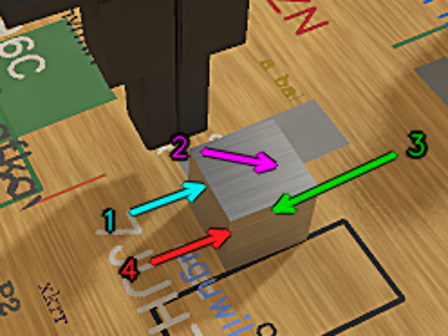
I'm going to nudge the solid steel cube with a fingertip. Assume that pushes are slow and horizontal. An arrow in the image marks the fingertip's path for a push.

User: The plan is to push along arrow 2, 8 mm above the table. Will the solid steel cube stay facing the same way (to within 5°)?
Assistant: No.
